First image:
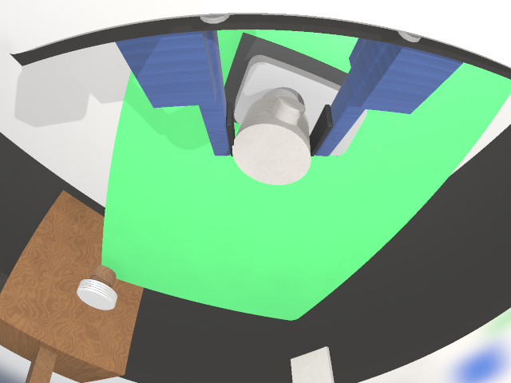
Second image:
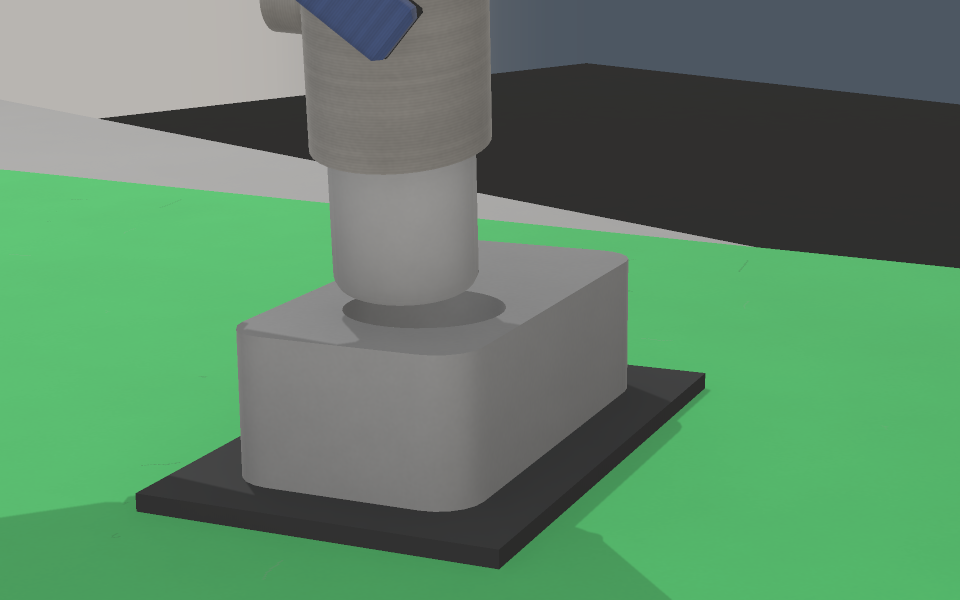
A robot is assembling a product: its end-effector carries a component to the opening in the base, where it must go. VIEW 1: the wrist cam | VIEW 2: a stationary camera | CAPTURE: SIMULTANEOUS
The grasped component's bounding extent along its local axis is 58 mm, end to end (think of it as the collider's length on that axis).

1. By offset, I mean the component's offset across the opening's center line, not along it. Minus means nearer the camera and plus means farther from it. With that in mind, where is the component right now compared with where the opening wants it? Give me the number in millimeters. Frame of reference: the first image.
-3.2 mm

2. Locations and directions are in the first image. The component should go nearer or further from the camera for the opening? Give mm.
Further, 3.2 mm.

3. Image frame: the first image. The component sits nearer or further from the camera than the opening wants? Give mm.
Nearer, 3.2 mm.

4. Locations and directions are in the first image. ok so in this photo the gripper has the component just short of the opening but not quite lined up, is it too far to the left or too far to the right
too far to the left

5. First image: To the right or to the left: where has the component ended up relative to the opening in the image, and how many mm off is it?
To the left, 1.4 mm

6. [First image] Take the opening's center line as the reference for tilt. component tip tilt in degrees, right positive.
9.1

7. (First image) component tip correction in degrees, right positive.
-9.1

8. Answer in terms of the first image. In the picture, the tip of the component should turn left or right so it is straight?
left
